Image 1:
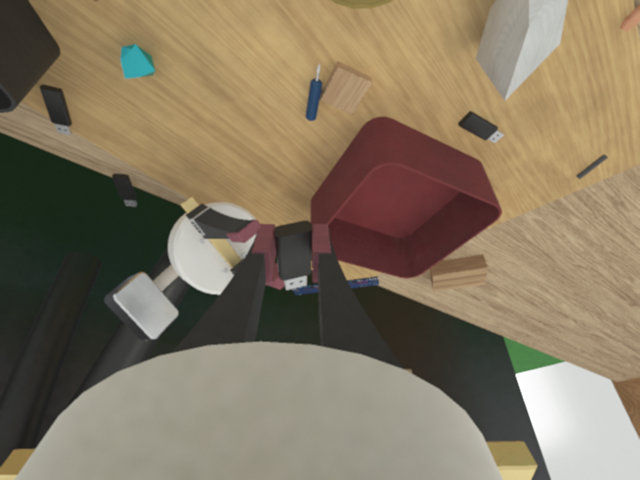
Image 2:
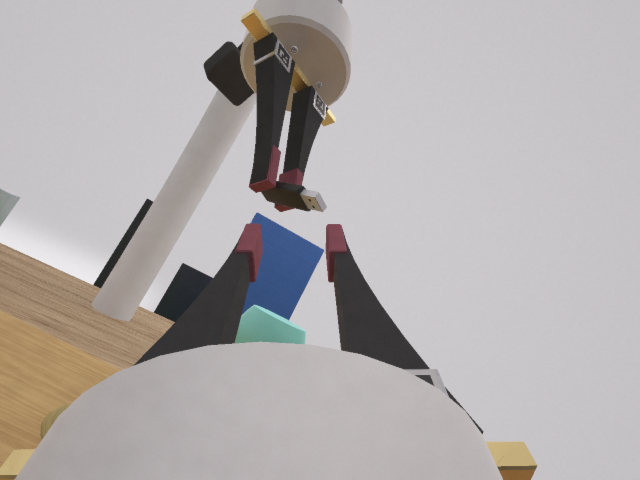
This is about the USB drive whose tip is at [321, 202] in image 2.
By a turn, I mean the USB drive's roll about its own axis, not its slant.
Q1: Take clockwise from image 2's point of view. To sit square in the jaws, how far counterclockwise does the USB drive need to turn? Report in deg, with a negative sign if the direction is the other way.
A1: 15.7
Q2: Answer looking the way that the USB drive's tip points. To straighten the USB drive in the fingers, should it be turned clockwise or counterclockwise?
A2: Clockwise
